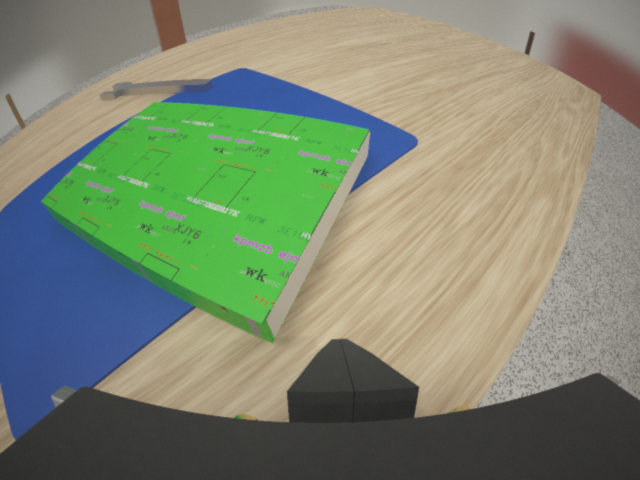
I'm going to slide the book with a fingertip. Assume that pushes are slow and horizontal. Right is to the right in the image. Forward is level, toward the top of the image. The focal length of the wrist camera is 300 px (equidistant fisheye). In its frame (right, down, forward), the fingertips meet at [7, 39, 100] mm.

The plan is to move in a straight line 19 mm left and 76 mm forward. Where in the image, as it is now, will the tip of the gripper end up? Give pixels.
[294, 197]

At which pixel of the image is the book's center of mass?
[183, 173]

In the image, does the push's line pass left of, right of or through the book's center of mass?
Right of it

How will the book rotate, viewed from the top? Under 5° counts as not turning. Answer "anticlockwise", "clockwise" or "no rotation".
anticlockwise

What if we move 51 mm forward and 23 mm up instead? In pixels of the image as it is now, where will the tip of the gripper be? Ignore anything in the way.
[336, 198]
